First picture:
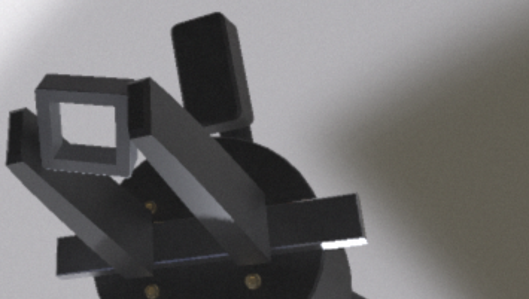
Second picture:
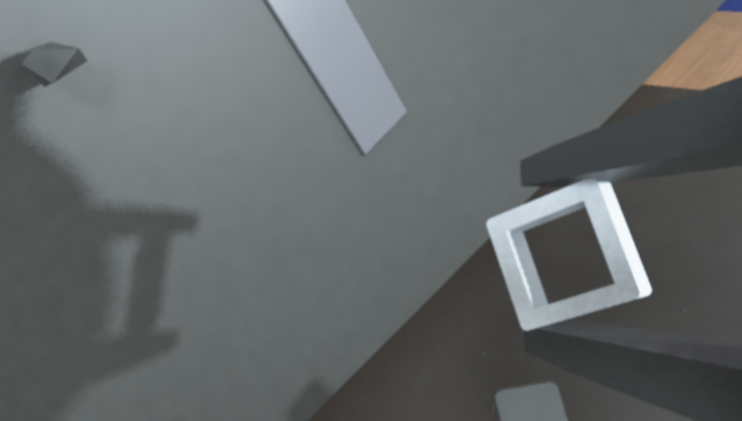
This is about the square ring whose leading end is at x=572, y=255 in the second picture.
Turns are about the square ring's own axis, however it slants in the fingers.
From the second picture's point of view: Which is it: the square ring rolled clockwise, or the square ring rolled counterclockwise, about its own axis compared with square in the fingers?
Counterclockwise
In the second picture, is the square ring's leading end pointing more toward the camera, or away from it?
Away
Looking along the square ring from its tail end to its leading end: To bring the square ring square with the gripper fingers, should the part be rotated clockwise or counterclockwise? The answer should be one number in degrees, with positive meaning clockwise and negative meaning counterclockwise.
+19
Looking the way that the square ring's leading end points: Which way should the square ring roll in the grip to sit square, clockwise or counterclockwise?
Clockwise
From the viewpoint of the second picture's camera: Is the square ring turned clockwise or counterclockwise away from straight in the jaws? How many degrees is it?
Counterclockwise, 19°
